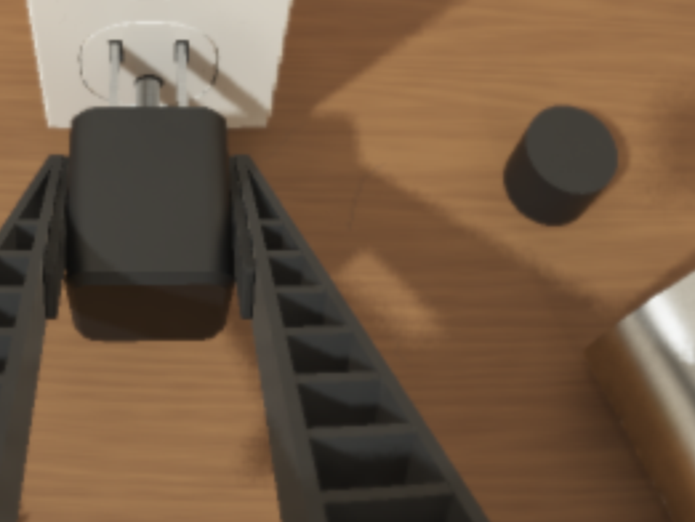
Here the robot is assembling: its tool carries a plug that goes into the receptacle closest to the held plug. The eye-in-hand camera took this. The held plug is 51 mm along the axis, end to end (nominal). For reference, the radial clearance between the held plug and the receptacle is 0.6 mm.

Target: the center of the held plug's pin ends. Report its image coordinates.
(147, 66)
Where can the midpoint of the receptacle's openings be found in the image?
(148, 66)
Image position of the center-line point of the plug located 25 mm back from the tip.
(148, 179)
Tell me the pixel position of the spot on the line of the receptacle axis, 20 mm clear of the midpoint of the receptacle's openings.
(148, 155)
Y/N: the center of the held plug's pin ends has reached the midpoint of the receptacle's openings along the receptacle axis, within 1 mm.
Yes
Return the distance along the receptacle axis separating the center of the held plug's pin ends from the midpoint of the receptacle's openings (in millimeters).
0
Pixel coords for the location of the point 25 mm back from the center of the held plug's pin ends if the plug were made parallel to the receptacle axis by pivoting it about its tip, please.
(147, 179)
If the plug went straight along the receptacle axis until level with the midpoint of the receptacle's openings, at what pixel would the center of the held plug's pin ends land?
(147, 65)
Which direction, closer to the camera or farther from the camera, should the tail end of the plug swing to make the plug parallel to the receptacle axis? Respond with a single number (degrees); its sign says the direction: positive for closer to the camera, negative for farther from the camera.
0
